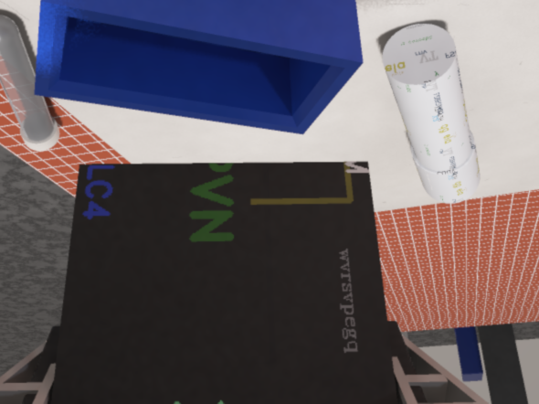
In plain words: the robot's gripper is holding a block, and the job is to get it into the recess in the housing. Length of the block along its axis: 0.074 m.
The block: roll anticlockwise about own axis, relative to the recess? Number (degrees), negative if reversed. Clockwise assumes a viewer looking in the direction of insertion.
17
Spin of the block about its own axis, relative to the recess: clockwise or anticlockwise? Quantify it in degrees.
Anticlockwise, 17°
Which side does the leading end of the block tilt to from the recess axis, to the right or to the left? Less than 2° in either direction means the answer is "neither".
neither
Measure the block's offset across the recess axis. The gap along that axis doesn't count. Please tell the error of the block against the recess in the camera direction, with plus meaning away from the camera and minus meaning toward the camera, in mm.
+1.3 mm
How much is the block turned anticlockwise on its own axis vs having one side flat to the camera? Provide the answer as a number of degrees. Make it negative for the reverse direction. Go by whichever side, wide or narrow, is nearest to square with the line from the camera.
0
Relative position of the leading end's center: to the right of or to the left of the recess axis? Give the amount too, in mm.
Right, 7.3 mm
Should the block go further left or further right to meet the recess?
left
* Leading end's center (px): (226, 186)
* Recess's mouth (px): (194, 79)
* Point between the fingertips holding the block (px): (227, 339)
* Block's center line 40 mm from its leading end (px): (226, 393)
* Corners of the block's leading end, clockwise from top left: (79, 163), (368, 161), (349, 205), (100, 208)
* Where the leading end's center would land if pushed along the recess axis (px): (226, 83)
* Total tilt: 0°
